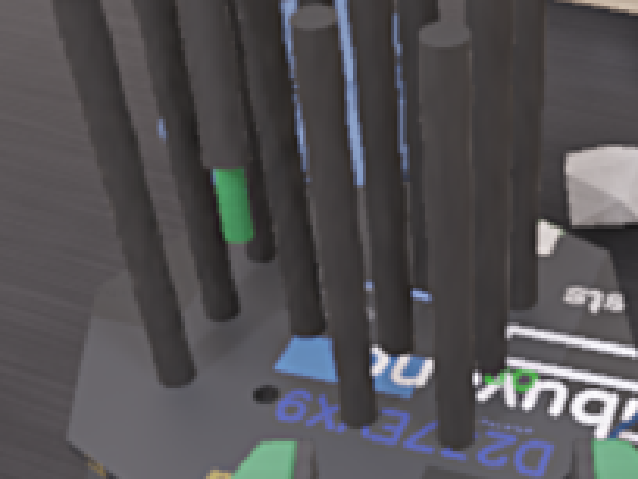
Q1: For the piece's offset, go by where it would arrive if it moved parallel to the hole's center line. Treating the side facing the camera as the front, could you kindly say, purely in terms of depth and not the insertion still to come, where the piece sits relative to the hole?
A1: In front of it
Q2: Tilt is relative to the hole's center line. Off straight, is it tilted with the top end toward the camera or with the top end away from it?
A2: Top away
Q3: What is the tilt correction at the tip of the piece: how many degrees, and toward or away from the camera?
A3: 8° away from the camera
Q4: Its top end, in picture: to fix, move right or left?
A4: left
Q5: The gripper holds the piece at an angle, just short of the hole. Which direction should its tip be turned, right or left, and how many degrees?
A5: Right, 2 degrees
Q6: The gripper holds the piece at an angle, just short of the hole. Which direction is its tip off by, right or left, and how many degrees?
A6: Left, 2 degrees
